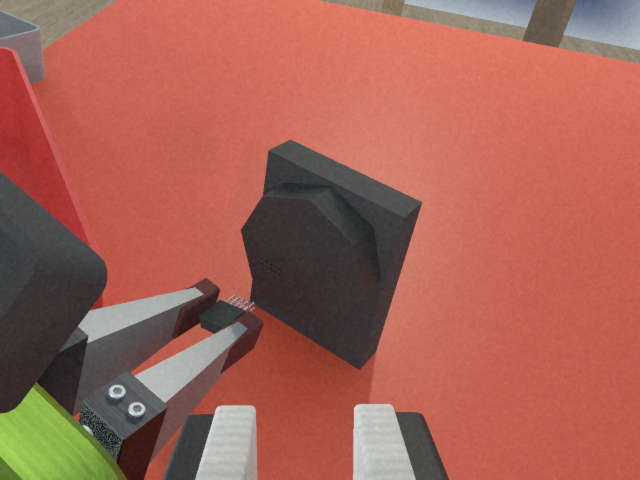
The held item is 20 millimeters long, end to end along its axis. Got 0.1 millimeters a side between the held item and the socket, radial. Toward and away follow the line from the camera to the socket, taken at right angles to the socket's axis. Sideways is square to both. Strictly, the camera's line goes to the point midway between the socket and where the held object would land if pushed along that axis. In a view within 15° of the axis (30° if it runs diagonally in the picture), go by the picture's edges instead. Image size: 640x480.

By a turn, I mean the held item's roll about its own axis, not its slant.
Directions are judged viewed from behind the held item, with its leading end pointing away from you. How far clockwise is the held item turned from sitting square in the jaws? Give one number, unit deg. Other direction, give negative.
-20
